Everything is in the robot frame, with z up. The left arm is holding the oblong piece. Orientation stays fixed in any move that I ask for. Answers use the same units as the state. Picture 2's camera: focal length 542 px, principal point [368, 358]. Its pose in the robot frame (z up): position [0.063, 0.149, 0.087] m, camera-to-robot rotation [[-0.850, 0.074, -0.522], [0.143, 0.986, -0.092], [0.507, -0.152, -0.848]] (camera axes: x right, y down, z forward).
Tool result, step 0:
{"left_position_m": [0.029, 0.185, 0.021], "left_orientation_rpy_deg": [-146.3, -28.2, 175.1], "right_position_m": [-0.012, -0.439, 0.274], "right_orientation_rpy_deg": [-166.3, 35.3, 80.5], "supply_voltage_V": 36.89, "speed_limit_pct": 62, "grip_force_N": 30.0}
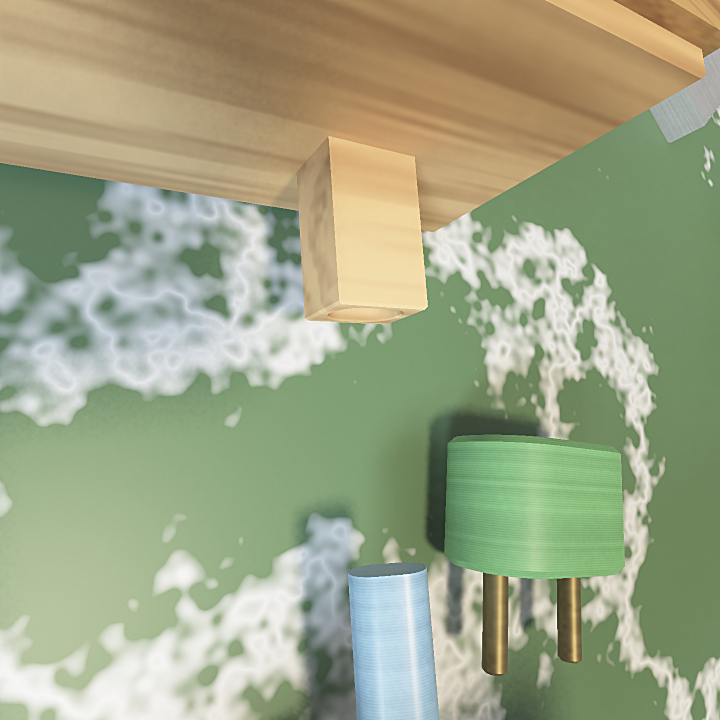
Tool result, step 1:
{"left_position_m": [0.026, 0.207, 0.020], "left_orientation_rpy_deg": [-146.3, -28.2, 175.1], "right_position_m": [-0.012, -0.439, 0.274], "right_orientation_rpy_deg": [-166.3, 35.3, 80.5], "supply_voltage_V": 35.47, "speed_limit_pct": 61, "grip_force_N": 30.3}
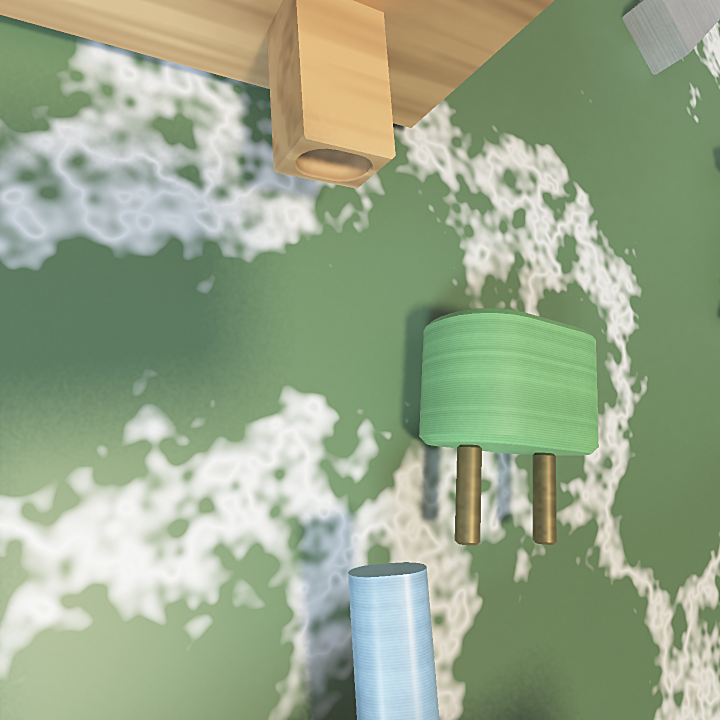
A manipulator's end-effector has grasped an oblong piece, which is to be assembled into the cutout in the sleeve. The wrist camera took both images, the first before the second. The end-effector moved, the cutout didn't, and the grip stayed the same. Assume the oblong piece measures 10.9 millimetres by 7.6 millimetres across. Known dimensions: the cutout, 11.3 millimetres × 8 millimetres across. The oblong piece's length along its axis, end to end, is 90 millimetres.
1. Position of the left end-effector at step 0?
[0.029, 0.185, 0.021]

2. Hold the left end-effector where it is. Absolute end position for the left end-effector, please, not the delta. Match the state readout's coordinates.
[0.026, 0.207, 0.020]
